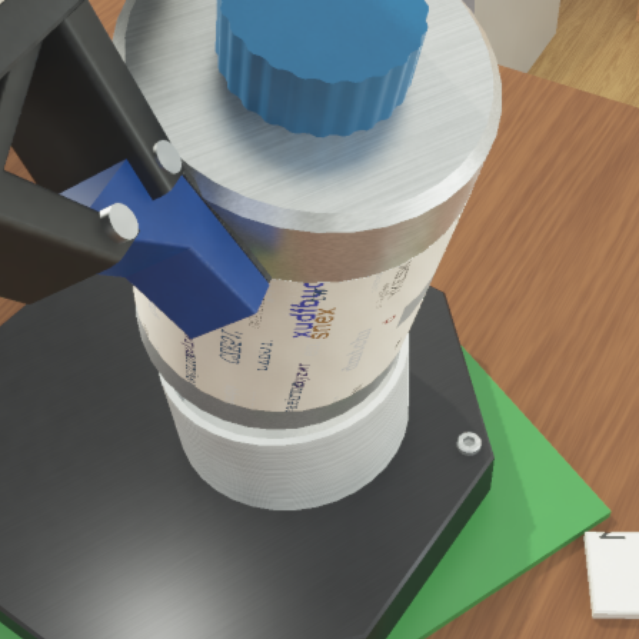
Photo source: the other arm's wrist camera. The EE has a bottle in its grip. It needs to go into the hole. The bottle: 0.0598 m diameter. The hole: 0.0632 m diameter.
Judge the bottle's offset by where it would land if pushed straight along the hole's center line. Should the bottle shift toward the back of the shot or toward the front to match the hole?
Toward the back

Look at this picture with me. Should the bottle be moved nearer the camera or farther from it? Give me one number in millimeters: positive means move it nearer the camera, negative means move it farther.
-20.9 mm

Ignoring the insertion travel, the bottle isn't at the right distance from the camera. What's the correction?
Move it farther from the camera.

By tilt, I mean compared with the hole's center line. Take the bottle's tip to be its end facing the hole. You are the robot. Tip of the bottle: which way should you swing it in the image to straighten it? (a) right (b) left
a

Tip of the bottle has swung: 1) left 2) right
1

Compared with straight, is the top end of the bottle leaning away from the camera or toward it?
Toward

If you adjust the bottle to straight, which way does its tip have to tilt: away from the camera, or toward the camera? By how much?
Toward the camera, 15 degrees
